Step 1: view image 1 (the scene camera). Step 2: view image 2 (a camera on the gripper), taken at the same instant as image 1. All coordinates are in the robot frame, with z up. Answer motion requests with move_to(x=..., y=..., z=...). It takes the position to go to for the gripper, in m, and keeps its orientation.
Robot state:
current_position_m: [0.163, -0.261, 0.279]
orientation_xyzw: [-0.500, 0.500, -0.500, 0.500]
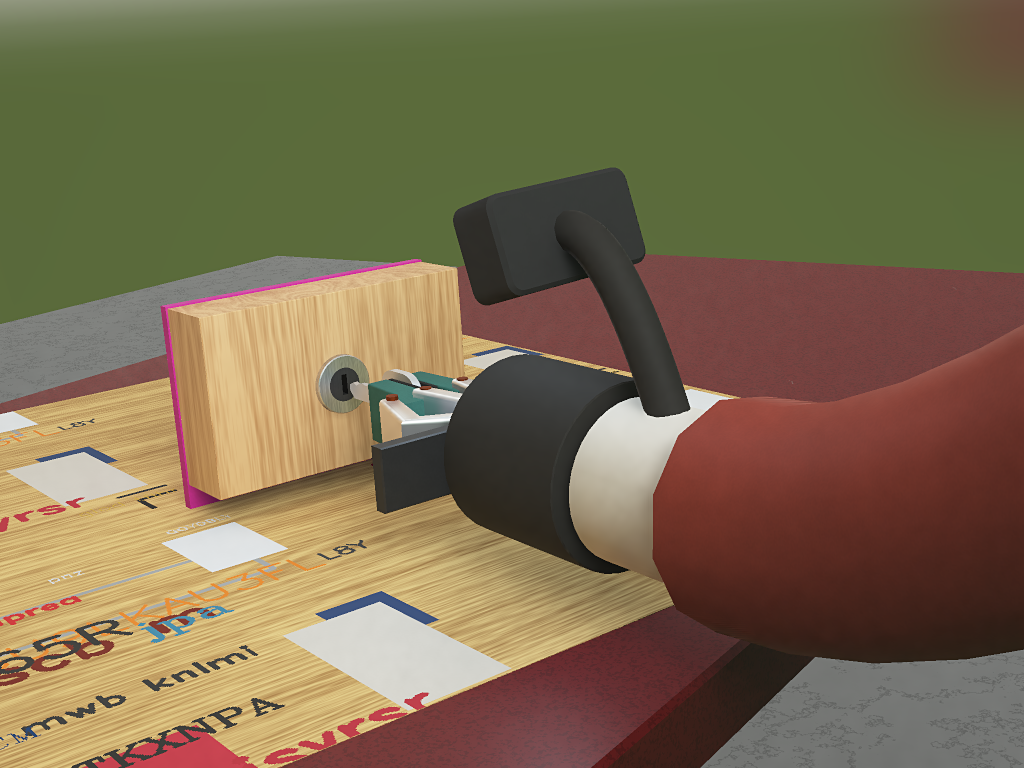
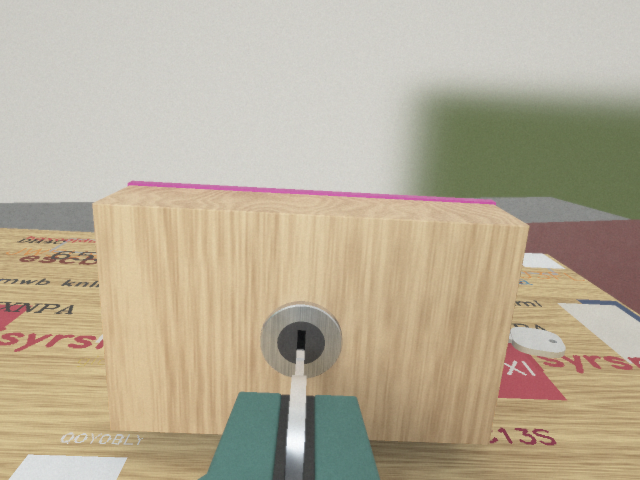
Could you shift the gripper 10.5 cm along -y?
move_to(x=0.163, y=-0.366, z=0.279)
